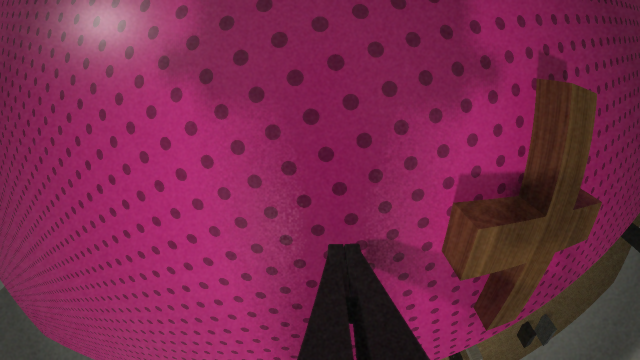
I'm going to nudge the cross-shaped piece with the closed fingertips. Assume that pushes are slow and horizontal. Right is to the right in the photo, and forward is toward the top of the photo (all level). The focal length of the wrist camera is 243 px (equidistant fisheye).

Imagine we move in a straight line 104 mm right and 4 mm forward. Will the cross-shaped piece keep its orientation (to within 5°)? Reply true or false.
true

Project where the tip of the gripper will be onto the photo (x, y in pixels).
(532, 230)

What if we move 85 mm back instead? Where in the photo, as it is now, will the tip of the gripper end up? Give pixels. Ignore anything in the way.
(334, 354)

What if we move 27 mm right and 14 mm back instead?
(400, 278)

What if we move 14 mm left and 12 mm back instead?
(309, 278)
